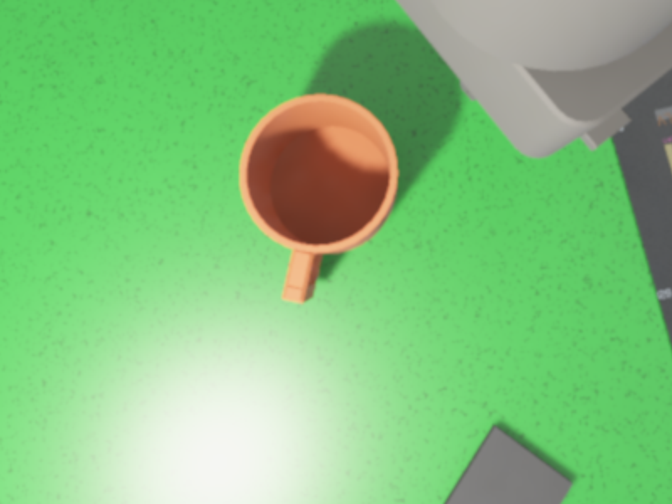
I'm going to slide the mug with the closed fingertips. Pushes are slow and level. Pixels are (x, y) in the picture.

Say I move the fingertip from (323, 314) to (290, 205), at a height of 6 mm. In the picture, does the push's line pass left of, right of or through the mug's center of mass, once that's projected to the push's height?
Left of it

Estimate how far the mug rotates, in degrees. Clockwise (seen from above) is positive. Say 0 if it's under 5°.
49
